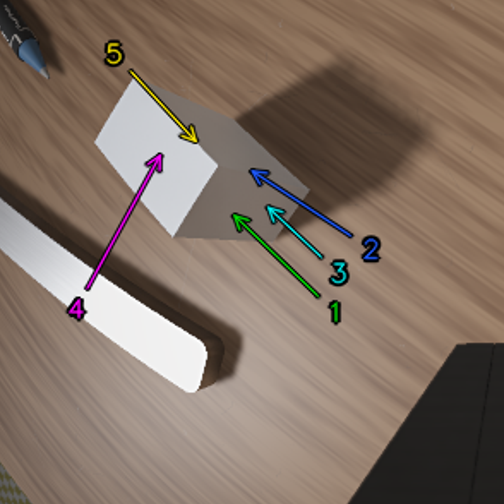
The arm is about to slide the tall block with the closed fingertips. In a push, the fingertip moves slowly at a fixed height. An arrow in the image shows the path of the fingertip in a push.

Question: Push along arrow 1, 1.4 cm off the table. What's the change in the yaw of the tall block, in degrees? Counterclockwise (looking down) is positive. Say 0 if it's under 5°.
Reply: -21
